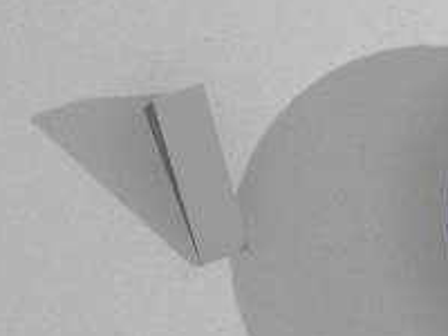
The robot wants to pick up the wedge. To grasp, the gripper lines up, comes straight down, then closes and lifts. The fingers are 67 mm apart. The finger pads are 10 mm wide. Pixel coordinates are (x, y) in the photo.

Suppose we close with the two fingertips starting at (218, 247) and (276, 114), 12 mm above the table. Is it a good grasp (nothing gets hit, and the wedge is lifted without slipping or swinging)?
No
